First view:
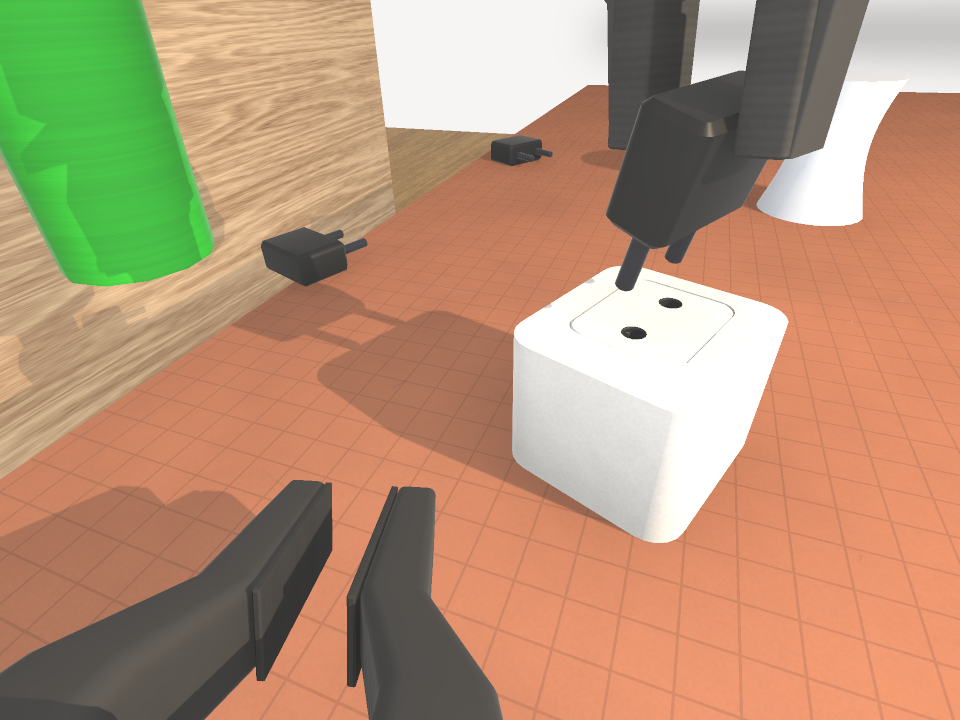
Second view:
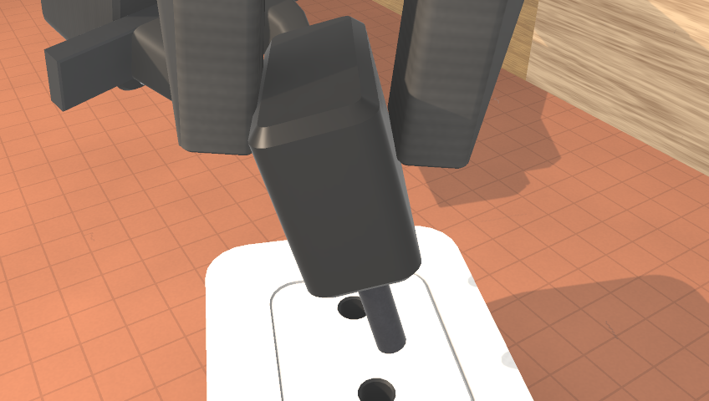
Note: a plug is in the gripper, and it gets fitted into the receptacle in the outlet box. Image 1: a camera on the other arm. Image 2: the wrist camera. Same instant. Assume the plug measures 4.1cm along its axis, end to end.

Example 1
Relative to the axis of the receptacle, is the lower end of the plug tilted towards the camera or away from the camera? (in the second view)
Towards
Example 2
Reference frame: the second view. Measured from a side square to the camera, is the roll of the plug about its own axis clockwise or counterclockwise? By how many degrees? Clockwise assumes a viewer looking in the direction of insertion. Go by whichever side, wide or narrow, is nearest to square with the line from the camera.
Clockwise, 7 deg
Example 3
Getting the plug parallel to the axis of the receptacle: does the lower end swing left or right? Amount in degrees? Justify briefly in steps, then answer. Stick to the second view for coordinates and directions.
Lower end at (386, 301)
30 mm back along its center line: (334, 138)
If it were straight, that would be at (393, 135)
The difference has a component of 59.5 px left
At about 7.55 px/mm, that's 59.5 / 7.55 = 7.9 mm
Its upper end leans asin(7.9 / 30) = 15° that way, so its lower end points right
Answer: Left, 15 deg
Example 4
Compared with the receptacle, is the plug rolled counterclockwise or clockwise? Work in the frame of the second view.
Clockwise
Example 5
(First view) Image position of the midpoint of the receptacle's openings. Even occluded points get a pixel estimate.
(652, 317)
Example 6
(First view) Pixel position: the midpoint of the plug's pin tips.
(649, 272)
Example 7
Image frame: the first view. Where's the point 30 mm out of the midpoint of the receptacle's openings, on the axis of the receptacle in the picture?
(676, 194)
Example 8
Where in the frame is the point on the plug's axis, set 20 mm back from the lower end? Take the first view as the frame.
(681, 197)
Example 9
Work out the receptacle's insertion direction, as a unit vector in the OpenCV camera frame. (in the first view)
[0.02, 0.82, 0.57]
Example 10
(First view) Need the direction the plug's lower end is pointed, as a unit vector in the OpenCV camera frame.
[-0.10, 0.66, 0.74]
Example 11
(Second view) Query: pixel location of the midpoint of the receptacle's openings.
(364, 347)
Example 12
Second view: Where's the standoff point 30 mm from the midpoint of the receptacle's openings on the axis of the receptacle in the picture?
(366, 201)
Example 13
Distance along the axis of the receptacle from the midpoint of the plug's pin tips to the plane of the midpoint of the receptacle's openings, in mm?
10.7 mm
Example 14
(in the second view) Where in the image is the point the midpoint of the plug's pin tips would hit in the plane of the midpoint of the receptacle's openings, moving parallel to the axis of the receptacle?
(384, 347)
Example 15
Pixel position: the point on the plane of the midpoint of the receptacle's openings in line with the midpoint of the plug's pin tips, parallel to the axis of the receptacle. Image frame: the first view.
(642, 311)
